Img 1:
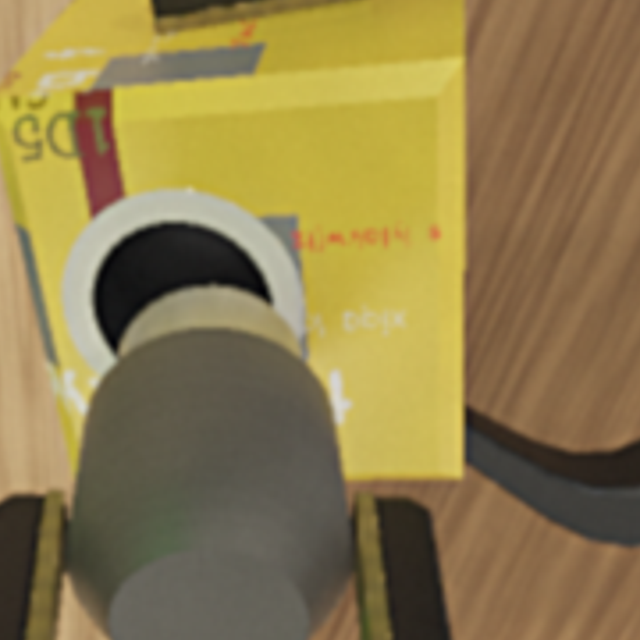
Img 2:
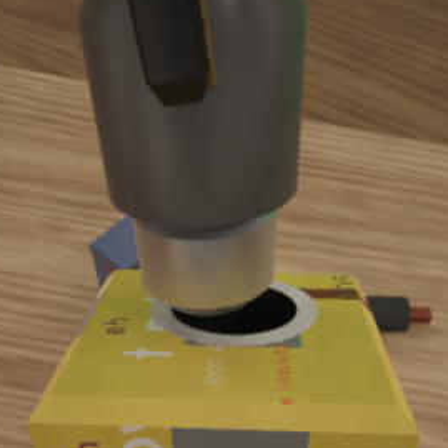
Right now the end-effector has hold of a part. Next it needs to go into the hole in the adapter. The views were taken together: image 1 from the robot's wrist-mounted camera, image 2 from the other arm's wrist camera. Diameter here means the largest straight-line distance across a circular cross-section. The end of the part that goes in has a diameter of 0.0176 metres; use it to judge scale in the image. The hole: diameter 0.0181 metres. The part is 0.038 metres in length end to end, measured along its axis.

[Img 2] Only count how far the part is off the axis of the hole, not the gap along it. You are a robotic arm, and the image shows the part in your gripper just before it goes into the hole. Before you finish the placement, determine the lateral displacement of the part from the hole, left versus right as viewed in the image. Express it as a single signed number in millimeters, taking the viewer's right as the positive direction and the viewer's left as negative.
-3.5 mm
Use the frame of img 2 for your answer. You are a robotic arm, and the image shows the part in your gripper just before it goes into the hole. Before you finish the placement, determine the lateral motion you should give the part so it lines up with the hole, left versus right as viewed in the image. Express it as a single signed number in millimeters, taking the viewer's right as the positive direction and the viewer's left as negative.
+3.5 mm
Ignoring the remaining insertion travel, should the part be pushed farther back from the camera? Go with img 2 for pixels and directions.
Yes.
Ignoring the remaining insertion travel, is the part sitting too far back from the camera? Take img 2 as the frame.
No.
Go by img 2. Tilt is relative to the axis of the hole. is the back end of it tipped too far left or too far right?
left
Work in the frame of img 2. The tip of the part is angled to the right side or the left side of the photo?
It is angled to the right side.
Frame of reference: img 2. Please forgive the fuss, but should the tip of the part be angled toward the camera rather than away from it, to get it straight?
Yes
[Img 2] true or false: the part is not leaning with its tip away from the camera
false
